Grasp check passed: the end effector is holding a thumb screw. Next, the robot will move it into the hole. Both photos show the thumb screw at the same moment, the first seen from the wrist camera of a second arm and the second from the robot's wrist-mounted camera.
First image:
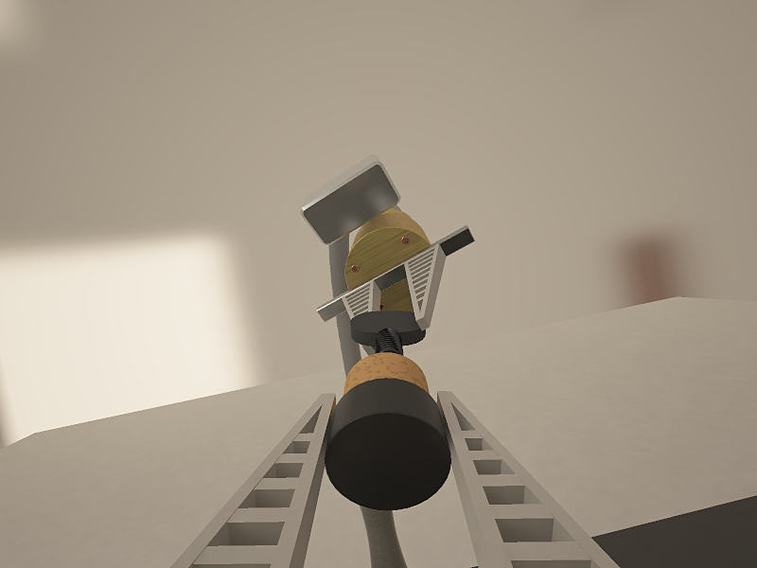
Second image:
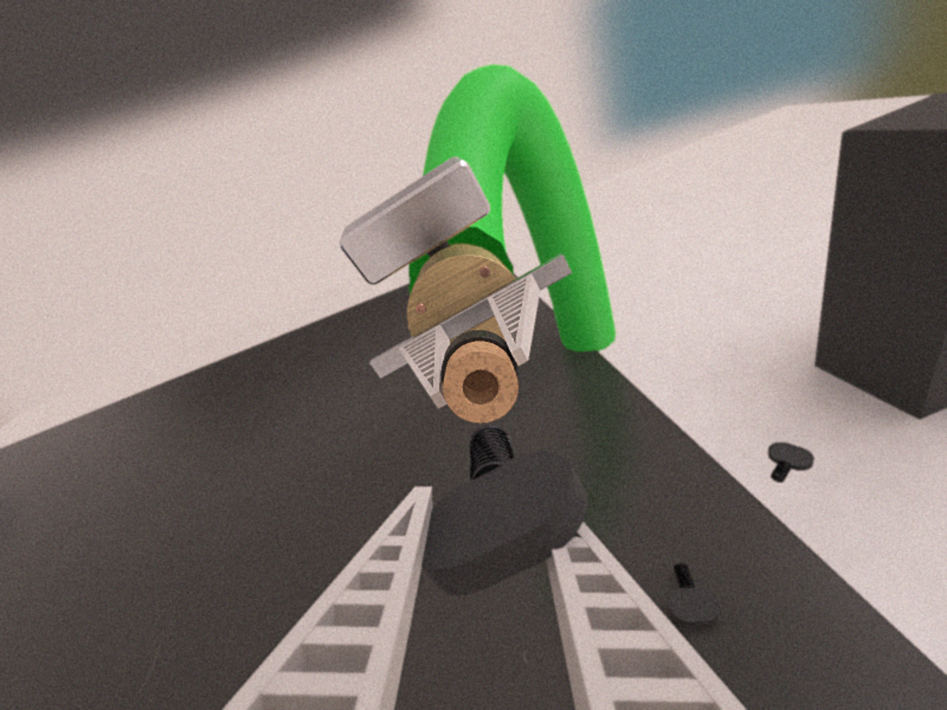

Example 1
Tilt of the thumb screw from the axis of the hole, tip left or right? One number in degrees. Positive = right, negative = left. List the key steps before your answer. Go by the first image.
Tip at [389, 362]
30 mm back along its center line: [387, 324]
If it were straight, that would be at [387, 323]
The difference has a component of 0.1 px right
At about 2.39 px/mm, that's 0.1 / 2.39 = 0.0 mm
Its rear end leans asin(0.0 / 30) = 0° that way
Final answer: 0

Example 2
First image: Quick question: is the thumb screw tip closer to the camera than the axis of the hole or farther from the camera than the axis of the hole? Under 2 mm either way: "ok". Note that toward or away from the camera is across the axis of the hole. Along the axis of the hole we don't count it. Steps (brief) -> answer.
The first image: tip at [389, 362], hole at [386, 389]
The second image: tip at [490, 443], hole at [480, 388]
Let g be the gap along the axis, d the offset away from the first image's camera, and s the offset to the right in the first image
s ≈ 1.3 mm
In the first image it looks 8.5 mm out along the axis: 0.58 g - 0.81 d + 0.01 s = 8.5
In the second image it looks 13.3 mm out along the axis: 0.33 g + 0.86 d + 0.39 s = 13.3
Solving: g = 23.1 mm, d = 6.0 mm
Final answer: Farther

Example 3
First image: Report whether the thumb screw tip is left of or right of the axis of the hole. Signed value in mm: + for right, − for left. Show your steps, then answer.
Tip at [389, 362], hole at [386, 389]
Gap along the axis ≈ 23.0 mm
Pushed straight in, it lands at [391, 408]
Its miss has a component of 5.0 px right
Scale that way ≈ 3.78 px/mm
Offset = 5.0 / 3.78 = 1.3 mm
Final answer: 1.3

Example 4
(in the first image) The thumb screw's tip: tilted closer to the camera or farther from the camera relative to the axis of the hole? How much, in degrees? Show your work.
Tip at [389, 362]
30 mm back along its center line: [387, 324]
If it were straight, that would be at [387, 323]
The difference has a component of 1.0 px farther from the camera
At about 2.18 px/mm, that's 1.0 / 2.18 = 0.5 mm
Its rear end leans asin(0.5 / 30) = 1° that way, so its tip points closer to the camera
Final answer: 1 deg closer
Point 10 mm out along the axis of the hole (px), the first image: [385, 368]
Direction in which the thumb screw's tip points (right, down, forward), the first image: [-0.01, 0.30, -0.95]
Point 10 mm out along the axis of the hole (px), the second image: [481, 400]
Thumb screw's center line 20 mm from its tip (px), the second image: [496, 492]
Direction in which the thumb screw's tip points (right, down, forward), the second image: [-0.01, -0.27, 0.96]
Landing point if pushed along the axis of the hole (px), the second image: [486, 407]

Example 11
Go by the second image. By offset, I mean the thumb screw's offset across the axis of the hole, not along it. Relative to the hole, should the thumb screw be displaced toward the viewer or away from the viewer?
Toward the viewer

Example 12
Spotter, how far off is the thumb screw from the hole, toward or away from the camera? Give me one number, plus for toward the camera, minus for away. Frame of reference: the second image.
-6.1 mm
